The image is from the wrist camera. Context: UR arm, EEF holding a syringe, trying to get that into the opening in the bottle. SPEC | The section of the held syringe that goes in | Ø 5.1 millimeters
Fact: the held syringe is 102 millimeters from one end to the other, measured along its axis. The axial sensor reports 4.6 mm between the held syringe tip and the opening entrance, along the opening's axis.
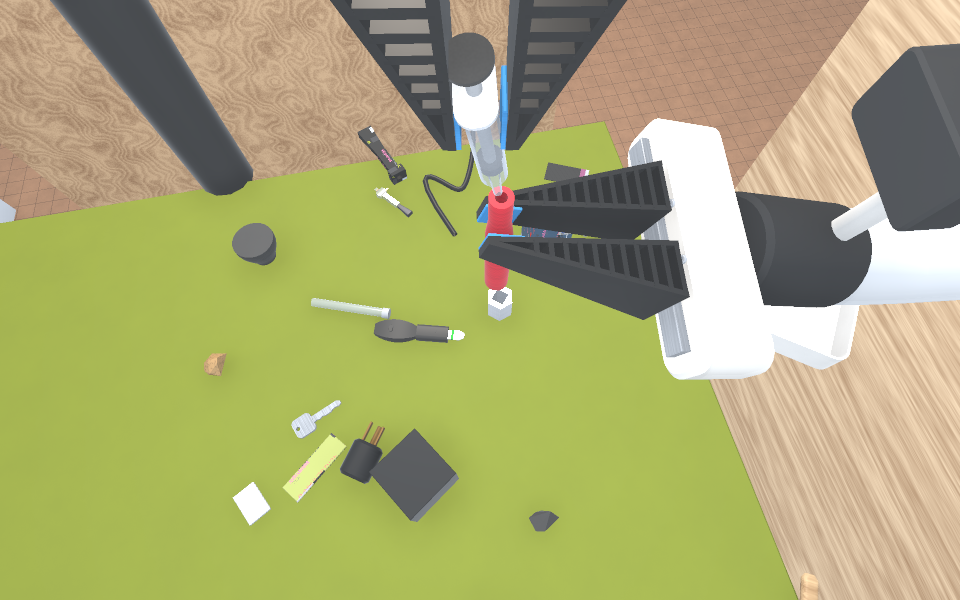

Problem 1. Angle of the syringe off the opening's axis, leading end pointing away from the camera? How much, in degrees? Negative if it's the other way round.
11.8

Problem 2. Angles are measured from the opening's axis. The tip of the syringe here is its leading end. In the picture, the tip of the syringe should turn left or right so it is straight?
left

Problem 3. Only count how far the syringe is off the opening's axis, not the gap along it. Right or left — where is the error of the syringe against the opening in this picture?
Left

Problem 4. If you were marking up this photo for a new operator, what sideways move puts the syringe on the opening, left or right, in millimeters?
Right, 1.8 mm

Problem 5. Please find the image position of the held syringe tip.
(497, 191)

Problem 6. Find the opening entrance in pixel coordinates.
(501, 197)

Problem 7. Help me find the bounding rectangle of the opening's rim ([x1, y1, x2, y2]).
[494, 191, 507, 203]

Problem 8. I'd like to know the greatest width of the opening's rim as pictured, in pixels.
13 px

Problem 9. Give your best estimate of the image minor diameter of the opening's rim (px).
11 px

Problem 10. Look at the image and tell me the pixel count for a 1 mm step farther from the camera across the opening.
1.9

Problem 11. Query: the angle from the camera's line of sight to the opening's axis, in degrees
30.1°

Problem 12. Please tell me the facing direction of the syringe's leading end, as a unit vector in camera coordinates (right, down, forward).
[0.11, 0.13, 0.99]

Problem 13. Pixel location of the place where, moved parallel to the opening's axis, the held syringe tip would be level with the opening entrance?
(497, 196)

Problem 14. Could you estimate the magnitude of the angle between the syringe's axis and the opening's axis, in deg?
12.9°
